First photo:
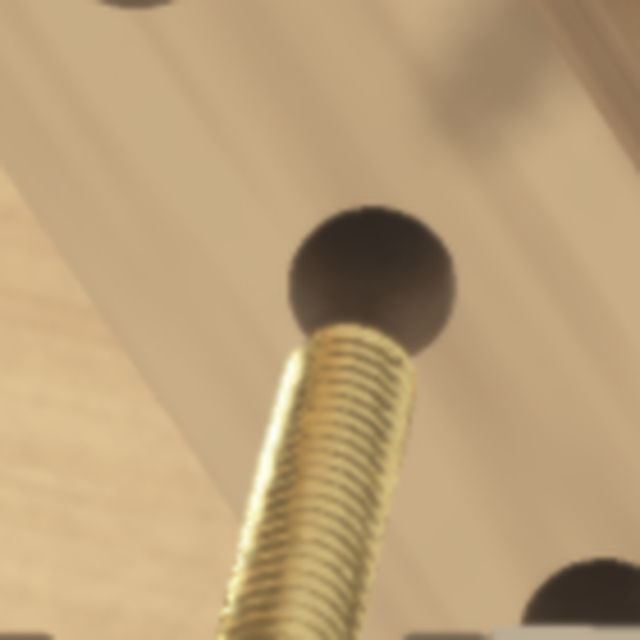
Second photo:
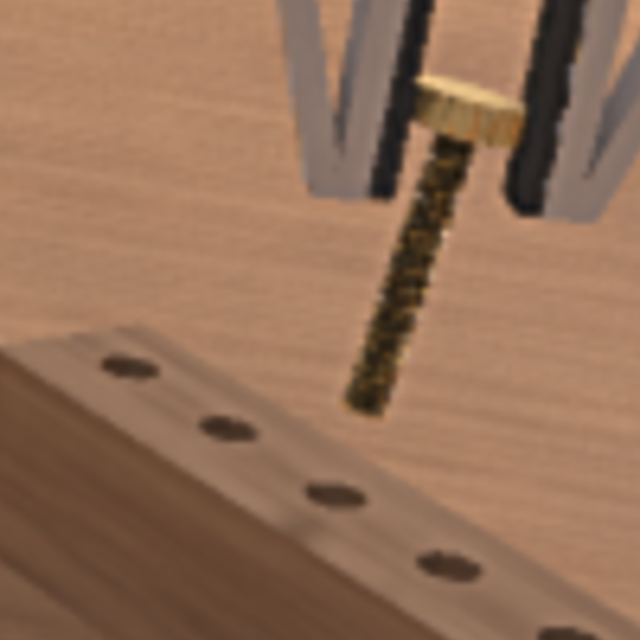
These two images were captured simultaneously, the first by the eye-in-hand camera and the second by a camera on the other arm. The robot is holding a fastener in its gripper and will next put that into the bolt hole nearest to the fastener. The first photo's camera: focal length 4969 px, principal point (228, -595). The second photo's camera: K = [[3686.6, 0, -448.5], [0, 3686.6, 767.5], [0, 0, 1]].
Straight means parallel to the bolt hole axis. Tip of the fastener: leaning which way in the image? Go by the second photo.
Left
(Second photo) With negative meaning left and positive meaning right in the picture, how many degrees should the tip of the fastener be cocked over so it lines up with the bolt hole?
7°
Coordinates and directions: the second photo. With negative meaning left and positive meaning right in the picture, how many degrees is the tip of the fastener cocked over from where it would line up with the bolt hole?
-7°
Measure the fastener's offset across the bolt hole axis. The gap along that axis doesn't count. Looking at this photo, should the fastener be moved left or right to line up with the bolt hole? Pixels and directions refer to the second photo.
It should be moved left.
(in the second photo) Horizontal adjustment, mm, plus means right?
-0.7 mm
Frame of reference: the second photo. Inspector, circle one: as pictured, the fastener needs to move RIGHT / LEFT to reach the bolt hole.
Left
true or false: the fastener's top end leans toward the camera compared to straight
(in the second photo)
false
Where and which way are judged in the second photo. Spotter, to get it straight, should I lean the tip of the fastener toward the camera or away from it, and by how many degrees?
Away from the camera, 10°
